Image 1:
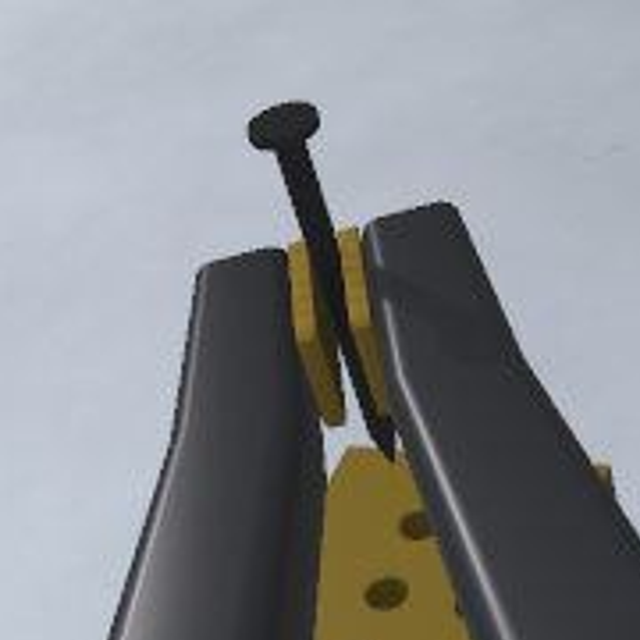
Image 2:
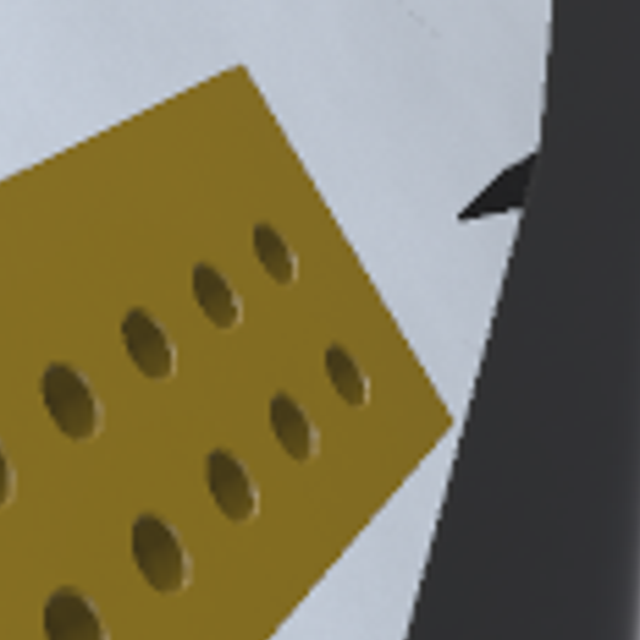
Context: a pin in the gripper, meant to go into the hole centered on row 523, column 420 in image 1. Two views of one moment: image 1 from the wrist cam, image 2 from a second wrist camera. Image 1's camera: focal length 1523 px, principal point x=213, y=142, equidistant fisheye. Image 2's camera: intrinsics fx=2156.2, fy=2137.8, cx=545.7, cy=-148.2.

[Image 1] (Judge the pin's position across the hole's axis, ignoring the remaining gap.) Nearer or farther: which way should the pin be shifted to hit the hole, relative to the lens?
Farther
